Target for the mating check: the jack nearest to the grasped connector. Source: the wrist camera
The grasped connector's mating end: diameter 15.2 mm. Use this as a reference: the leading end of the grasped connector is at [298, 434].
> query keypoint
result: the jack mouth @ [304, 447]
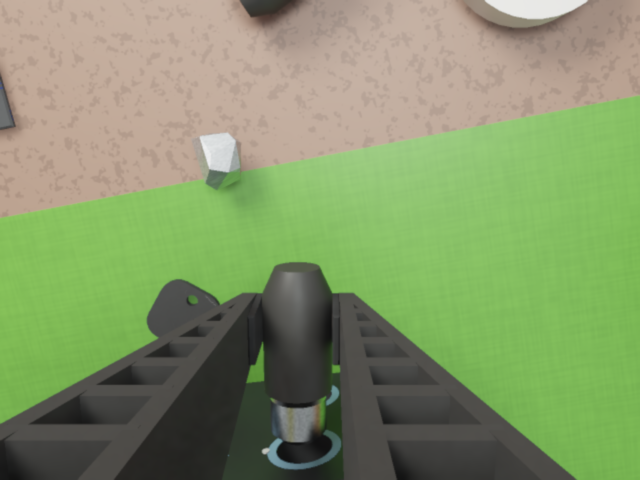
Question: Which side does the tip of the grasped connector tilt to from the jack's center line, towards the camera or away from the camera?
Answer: away
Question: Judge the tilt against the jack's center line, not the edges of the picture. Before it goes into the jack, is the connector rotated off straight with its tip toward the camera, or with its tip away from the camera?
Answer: It's rotated with its tip away from the camera.
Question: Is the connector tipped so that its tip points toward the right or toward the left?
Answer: Its tip points toward the left.
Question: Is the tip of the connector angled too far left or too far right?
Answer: Too far left
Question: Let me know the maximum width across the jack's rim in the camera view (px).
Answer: 57
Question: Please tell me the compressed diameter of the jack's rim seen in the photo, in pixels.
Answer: 30
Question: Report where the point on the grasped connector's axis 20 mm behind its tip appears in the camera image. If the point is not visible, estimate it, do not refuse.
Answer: [298, 366]
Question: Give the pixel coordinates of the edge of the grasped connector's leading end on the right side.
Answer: [317, 433]
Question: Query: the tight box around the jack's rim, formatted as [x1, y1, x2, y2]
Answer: [276, 432, 332, 464]
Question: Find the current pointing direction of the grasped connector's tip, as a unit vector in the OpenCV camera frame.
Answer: [0.00, 0.98, 0.19]
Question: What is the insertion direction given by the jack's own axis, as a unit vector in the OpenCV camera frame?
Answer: [0.12, 0.98, 0.17]
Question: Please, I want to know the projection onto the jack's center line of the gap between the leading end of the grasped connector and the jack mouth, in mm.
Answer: 4.3
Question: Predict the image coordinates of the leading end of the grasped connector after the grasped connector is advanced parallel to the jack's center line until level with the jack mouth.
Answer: [300, 449]
